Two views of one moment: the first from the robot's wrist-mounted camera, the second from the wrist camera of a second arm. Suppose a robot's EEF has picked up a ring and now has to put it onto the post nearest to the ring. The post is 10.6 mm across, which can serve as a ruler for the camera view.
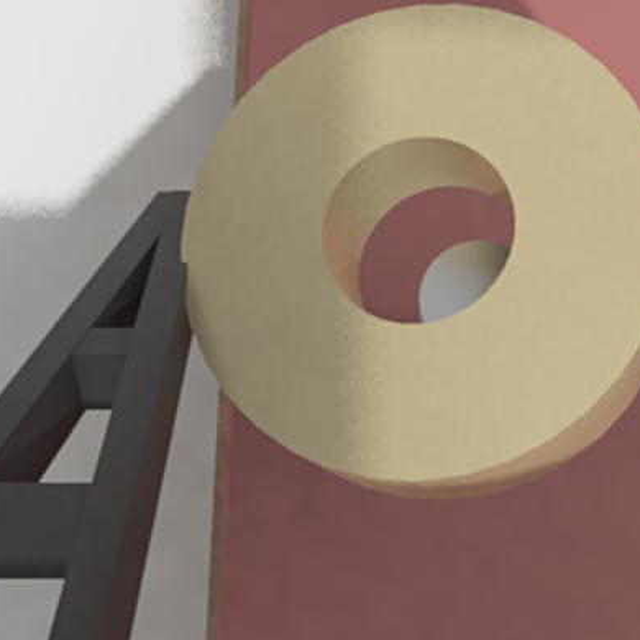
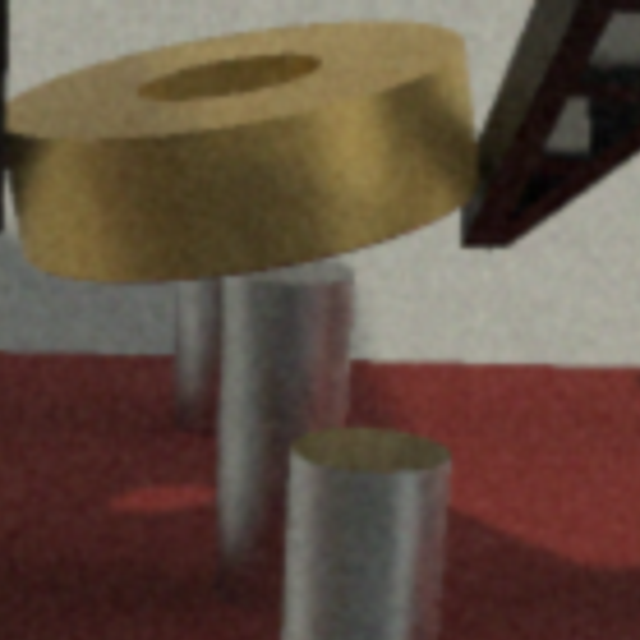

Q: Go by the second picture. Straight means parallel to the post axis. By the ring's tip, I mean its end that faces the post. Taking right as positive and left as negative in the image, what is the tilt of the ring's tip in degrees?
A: 11°
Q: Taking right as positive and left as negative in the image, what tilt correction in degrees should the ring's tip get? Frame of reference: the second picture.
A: -11°
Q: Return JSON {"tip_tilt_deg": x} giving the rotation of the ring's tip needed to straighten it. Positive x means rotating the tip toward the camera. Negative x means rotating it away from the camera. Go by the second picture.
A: {"tip_tilt_deg": 2}
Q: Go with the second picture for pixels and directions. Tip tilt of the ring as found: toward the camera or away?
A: As found, the tip is tilted 2° away from the camera.
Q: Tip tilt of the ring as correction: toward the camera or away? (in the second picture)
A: As correction, the tip should be tilted 2° toward the camera.
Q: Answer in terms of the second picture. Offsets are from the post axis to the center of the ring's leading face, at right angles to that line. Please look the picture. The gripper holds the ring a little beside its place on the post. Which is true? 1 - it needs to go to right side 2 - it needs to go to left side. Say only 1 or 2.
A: 1
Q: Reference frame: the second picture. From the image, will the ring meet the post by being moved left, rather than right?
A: No
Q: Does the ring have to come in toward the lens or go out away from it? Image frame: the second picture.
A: in
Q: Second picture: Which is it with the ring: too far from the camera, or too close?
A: Too far from the camera, 1 mm.
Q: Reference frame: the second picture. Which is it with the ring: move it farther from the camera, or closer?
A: Move it closer to the camera, 1 mm.
